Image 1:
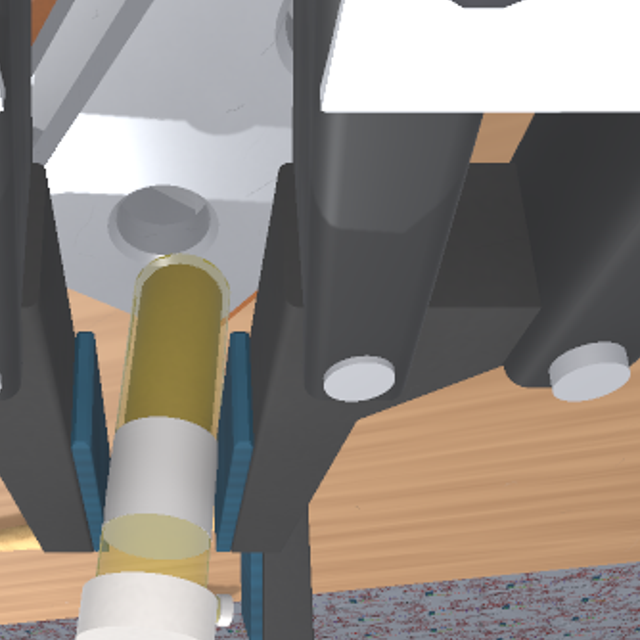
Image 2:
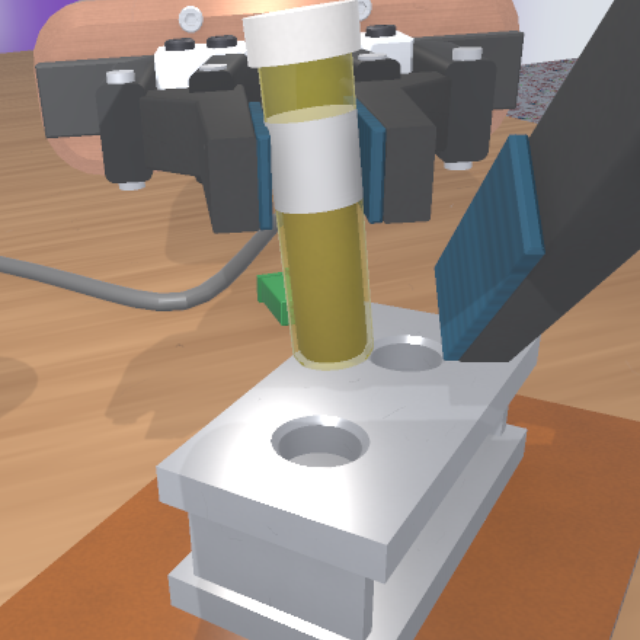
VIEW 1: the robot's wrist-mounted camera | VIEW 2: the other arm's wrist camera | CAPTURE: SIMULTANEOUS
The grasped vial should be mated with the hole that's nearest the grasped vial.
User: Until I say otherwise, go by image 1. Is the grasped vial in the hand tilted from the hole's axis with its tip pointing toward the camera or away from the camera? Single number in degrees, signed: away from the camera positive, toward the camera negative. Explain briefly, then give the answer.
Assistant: If it were straight, the grasped vial would be seen about 51° from end-on
It's seen about 49° from end-on
Its back end leans 51 - 49 = 2° toward the camera, so its tip points away from the camera
=> 2

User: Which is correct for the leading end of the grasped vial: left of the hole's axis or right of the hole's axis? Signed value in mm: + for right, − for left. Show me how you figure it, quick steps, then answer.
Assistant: Tip at [183, 285], hole at [163, 228]
Gap along the axis ≈ 11.9 mm
Pushed straight in, it lands at [182, 206]
Its miss has a component of 19.1 px right
Scale that way ≈ 7.87 px/mm
Offset = 19.1 / 7.87 = 2.4 mm
=> 2.4

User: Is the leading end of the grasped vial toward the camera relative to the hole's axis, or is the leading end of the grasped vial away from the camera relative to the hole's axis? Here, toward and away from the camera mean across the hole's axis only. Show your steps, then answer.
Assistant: Image 1: tip at [183, 285], hole at [163, 228]
Image 2: tip at [333, 355], hole at [319, 440]
Let g be the gap along the axis, d the offset away from image 1's camera, and s the offset to the right in image 1
s ≈ 2.4 mm
In image 1 it looks 6.3 mm out along the axis: 0.74 g + 0.67 d - 0.01 s = 6.3
In image 2 it looks 12.2 mm out along the axis: 0.85 g - 0.53 d + 0.07 s = 12.2
Solving: g = 11.9 mm, d = -3.7 mm
=> toward
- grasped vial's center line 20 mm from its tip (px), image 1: [167, 428]
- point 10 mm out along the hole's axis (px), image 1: [163, 293]
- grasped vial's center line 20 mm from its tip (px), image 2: [320, 218]
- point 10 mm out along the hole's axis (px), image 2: [320, 379]
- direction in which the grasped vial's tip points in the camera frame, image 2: [0.16, 0.89, 0.43]
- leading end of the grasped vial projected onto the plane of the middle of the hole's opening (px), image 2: [332, 426]

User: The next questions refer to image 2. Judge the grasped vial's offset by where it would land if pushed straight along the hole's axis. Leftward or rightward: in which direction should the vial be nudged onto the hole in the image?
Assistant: Leftward

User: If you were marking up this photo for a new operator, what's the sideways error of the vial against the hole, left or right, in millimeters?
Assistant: Right, 1.9 mm

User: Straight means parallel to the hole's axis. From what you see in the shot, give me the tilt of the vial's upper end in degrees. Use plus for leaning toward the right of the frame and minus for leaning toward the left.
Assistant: -6°

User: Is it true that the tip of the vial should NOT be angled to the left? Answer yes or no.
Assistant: no
